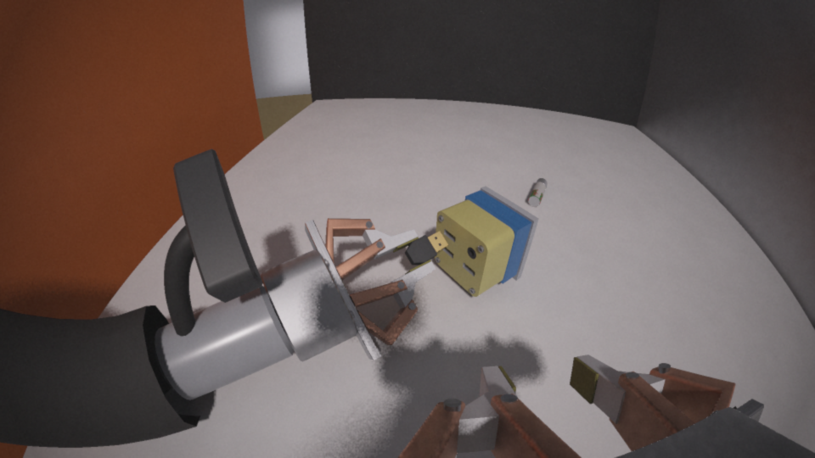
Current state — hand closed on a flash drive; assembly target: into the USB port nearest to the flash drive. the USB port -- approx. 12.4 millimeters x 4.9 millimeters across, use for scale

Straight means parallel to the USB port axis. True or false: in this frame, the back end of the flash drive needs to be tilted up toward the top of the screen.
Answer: True

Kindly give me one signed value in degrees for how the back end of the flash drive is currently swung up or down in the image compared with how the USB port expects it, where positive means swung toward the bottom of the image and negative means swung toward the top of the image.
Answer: +4°

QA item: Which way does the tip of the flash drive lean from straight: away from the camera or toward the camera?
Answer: The tip leans 5° toward the camera.

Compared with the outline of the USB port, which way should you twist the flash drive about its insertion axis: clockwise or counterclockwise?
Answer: Twist it counterclockwise.

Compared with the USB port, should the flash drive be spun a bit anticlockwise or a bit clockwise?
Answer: anticlockwise

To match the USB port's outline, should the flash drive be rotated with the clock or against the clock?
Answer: against
